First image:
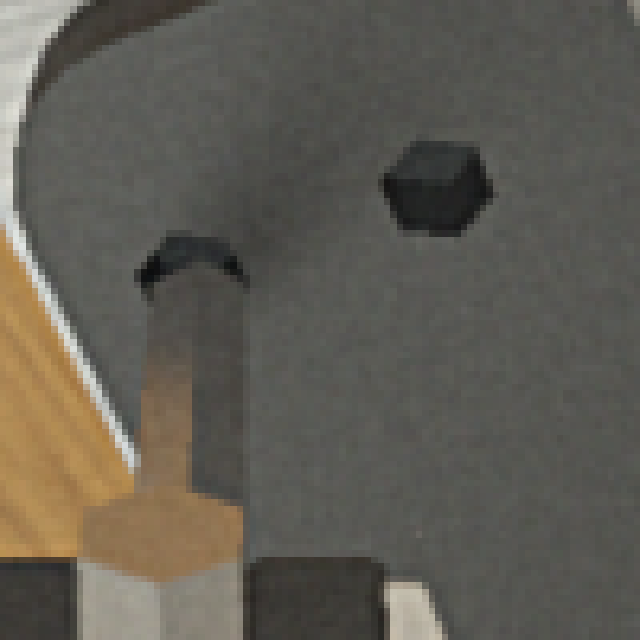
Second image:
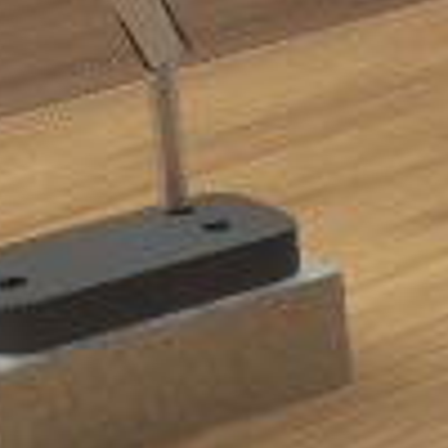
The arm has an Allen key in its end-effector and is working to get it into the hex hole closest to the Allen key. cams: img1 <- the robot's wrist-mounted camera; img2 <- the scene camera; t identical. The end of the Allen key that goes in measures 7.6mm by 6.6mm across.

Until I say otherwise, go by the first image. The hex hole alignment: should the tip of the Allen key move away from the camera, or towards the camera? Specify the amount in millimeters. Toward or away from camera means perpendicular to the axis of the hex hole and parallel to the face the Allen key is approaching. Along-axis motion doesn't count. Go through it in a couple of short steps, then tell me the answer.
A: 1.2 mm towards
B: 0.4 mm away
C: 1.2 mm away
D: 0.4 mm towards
The first image: tip at (200, 305), hex hole at (192, 281)
The second image: tip at (175, 207), hex hole at (180, 211)
Let g be the gap along the axis, d the offset away from the first image's camera, and s the offset to the right in the first image
s ≈ 0.6 mm
In the first image it looks 1.7 mm out along the axis: 0.45 g + 0.89 d = 1.7
In the second image it looks 1.1 mm out along the axis: 0.95 g - 0.01 d - 0.3 s = 1.1
Solving: g = 1.4 mm, d = 1.2 mm
So: A
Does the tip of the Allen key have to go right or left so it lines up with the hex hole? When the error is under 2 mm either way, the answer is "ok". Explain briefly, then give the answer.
Tip at (200, 305), hex hole at (192, 281)
Gap along the axis ≈ 1.3 mm
Pushed straight in, it lands at (200, 297)
Its miss has a component of 8.7 px right
Scale that way ≈ 14.29 px/mm
Offset = 8.7 / 14.29 = 0.6 mm
So: ok
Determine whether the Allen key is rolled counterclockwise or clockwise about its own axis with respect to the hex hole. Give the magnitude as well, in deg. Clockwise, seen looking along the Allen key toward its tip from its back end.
Clockwise, 23°
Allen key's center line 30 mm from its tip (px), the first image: (189, 542)
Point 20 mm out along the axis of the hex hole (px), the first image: (184, 425)
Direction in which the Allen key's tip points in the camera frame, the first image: [0.00, -0.49, 0.87]
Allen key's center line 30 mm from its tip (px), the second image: (162, 92)
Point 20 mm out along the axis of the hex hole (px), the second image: (172, 134)
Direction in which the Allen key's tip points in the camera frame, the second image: [0.08, 0.96, 0.27]
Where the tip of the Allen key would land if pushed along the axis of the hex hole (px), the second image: (175, 212)
